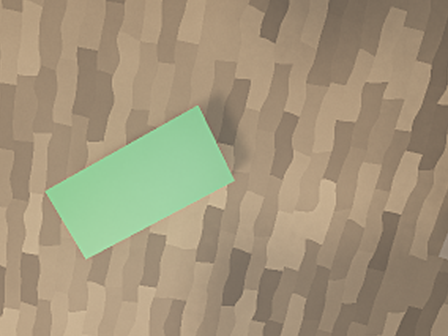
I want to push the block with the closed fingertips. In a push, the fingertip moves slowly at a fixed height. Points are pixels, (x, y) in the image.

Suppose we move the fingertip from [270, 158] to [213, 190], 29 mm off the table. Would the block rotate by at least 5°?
Yes
